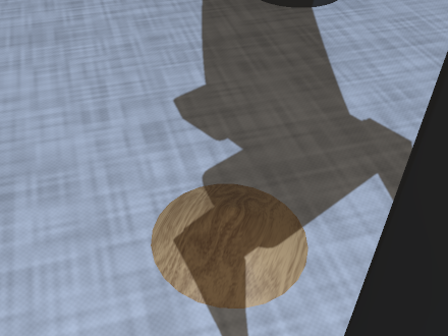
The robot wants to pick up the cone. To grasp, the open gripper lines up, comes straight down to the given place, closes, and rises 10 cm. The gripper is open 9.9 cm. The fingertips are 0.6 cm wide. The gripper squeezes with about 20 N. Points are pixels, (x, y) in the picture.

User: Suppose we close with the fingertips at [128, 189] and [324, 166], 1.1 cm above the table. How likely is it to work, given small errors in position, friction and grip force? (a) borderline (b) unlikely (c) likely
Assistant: b
